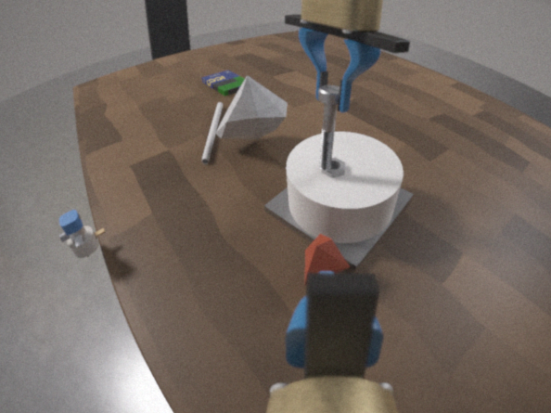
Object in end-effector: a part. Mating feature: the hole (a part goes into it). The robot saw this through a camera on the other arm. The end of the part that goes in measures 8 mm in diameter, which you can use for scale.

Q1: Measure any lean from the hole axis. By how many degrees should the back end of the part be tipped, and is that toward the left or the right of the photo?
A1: 2°, toward the left.

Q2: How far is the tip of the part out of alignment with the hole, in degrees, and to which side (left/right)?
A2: 2 degrees, left

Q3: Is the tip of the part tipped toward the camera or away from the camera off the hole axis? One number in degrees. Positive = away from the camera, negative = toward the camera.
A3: -6

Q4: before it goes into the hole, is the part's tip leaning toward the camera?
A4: yes

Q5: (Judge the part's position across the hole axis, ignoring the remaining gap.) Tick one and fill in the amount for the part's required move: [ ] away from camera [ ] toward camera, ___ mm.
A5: Away from camera, 5.9 mm

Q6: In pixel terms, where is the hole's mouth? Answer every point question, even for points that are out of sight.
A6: (333, 165)

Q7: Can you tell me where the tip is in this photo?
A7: (325, 167)

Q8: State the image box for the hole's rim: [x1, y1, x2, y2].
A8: [326, 160, 340, 169]

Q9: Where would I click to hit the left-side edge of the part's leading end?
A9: (319, 167)

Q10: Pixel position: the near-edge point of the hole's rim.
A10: (333, 169)

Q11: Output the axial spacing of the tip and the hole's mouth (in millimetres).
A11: 2.3 mm

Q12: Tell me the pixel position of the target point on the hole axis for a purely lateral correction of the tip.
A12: (334, 162)

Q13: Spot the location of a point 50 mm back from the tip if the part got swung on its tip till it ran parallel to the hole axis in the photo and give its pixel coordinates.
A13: (327, 101)

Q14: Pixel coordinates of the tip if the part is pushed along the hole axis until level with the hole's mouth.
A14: (325, 170)
